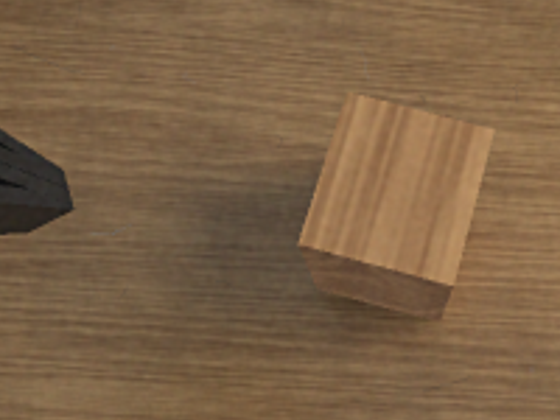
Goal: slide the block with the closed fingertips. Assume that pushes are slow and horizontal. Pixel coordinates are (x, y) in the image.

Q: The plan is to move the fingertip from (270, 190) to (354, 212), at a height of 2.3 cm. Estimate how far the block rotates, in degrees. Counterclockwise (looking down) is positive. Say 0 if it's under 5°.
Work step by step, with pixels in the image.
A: In the image, it goes mostly right.
The center of mass is at (397, 217). Projected to the push's height, it's at (397, 224).
The push's line passes through the center of mass.
Pushing right, through the center of mass, slides it with almost no turn.
Answer: 0
